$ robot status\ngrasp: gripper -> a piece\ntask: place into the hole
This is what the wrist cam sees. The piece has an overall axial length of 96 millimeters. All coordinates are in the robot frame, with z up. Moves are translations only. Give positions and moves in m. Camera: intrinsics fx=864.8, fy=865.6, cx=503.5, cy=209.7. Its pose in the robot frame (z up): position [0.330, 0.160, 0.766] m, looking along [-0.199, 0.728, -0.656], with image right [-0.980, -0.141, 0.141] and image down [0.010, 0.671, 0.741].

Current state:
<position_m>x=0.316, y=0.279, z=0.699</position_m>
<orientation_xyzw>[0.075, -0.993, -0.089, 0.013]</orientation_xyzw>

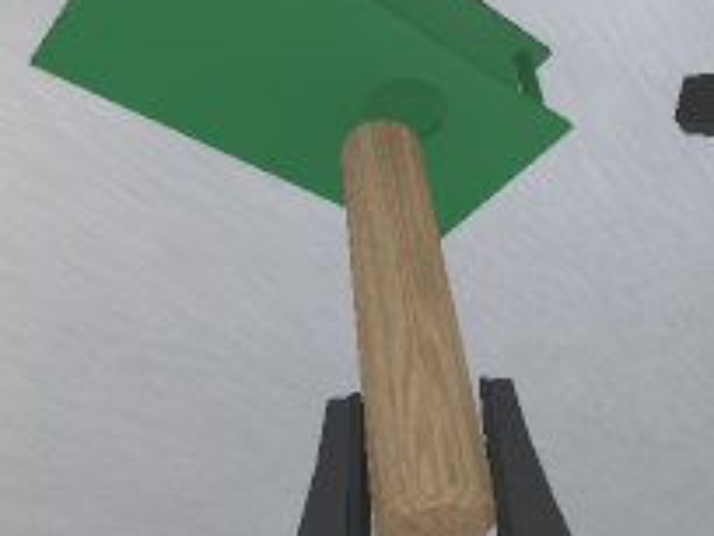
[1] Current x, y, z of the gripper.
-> x=0.316, y=0.279, z=0.699
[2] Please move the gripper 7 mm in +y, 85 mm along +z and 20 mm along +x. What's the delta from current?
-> x=0.020, y=0.007, z=0.085
